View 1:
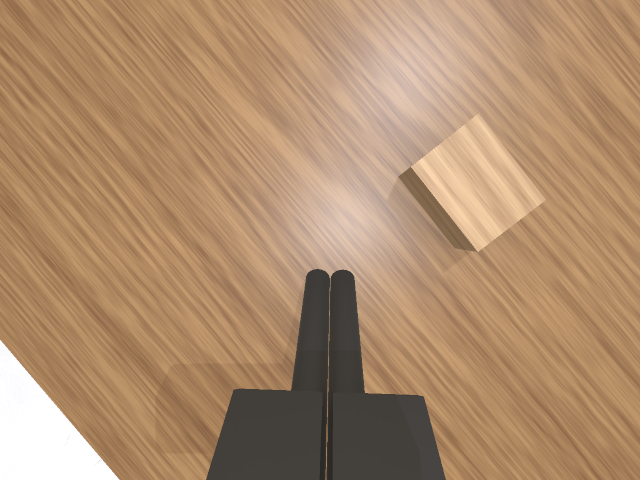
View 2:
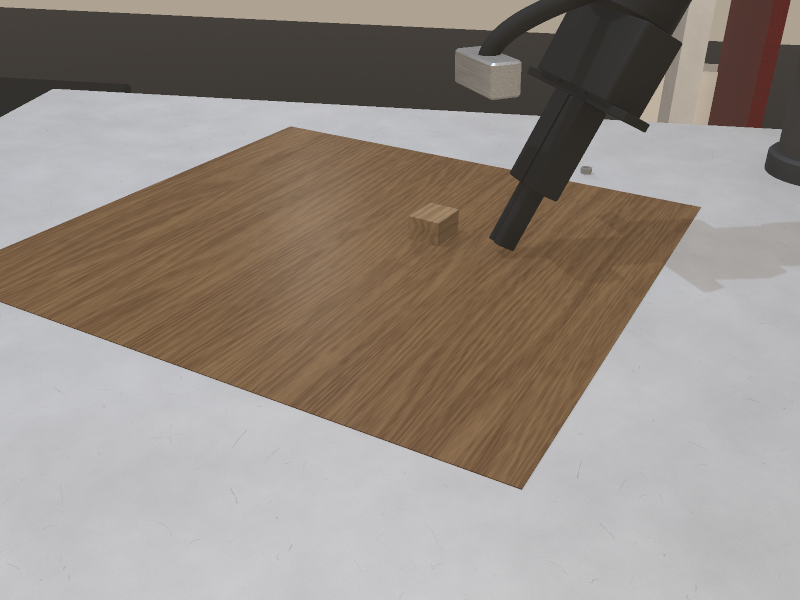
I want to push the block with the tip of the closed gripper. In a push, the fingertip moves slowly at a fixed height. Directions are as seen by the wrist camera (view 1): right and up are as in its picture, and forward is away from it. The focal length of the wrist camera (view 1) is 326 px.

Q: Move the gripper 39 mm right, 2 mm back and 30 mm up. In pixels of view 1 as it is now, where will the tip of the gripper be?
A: (443, 204)

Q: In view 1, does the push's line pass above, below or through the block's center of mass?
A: Through it

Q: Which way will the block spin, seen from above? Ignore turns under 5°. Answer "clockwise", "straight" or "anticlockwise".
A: straight
